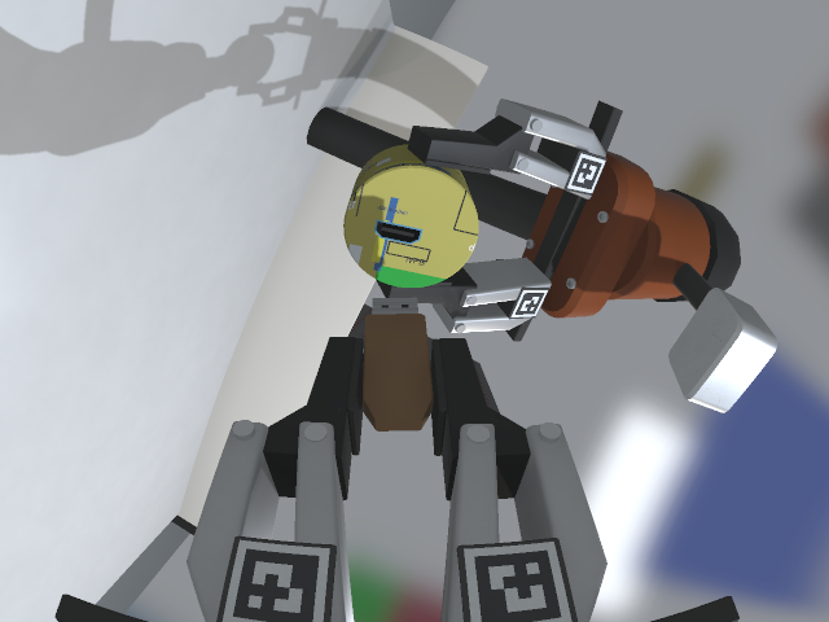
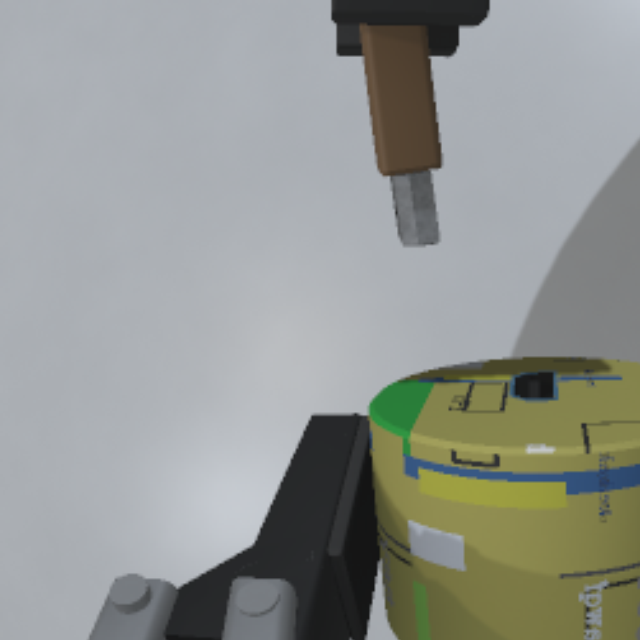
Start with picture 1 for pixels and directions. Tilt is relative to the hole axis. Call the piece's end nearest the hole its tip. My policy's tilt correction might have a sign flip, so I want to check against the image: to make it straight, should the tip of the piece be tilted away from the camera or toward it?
The tip should be tilted away from the camera.
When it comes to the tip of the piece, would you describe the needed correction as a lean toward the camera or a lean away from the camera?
Away
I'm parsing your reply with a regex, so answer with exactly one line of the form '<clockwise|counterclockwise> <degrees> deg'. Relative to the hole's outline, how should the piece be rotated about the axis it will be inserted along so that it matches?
clockwise 12 deg
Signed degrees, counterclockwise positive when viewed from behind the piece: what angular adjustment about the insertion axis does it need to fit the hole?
-12
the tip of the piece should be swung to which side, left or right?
right
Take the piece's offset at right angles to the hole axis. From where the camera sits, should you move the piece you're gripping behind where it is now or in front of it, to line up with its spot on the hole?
In front
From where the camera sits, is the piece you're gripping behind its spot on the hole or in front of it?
Behind
